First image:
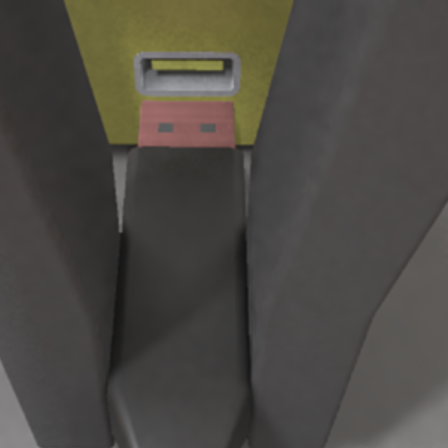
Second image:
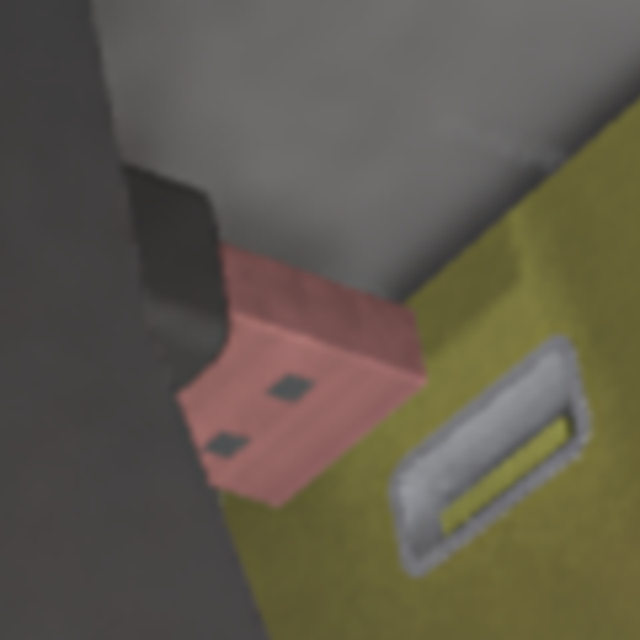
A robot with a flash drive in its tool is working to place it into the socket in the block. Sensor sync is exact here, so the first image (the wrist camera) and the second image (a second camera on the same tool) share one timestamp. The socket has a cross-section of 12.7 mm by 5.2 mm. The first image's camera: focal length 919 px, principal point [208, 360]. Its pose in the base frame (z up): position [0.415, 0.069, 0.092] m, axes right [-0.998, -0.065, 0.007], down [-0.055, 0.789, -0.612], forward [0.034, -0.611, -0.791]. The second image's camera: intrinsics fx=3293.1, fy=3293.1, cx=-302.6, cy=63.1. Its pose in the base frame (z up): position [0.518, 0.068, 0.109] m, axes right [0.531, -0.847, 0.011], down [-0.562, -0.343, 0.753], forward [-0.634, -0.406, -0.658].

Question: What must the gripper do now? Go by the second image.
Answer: It's lined up and straight, so push it straight in.
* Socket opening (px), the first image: [187, 74]
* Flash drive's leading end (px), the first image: [187, 114]
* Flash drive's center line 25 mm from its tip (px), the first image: [184, 251]
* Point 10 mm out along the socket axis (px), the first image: [186, 120]
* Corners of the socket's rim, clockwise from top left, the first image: [139, 57], [234, 58], [233, 90], [141, 90]
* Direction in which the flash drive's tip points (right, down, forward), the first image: [0.00, -0.79, 0.61]
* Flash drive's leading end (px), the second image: [347, 410]
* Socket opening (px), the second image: [486, 457]
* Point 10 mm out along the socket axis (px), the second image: [322, 403]
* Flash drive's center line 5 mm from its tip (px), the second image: [264, 382]
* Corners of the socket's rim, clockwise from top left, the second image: [399, 478], [560, 347], [580, 436], [415, 564]
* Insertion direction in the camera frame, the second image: [0.88, 0.31, 0.36]
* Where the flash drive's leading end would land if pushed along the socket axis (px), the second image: [483, 455]
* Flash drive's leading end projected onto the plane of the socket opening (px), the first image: [188, 76]
